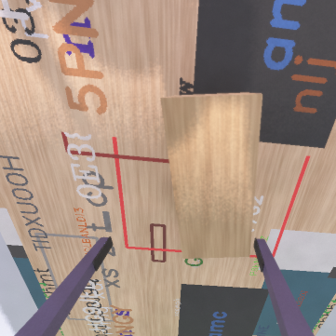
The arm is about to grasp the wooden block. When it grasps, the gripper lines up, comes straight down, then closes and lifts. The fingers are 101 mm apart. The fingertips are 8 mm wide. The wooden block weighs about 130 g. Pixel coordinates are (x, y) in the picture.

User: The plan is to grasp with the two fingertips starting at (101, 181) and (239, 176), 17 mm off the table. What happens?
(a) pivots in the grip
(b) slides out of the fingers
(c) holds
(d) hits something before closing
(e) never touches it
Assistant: d
